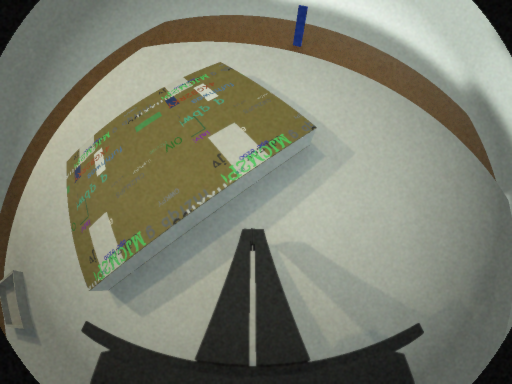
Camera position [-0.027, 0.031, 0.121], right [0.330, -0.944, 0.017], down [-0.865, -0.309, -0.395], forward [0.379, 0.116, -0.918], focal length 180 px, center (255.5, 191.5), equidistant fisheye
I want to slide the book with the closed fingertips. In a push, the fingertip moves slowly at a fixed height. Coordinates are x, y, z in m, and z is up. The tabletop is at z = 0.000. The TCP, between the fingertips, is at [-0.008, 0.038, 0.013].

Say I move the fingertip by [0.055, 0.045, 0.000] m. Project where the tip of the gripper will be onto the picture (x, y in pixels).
[221, 143]

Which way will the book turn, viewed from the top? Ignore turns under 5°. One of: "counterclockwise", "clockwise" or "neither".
counterclockwise

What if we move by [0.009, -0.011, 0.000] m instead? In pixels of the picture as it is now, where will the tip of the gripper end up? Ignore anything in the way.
[275, 223]

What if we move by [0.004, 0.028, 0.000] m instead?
[213, 211]

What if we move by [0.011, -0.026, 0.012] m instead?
[303, 224]
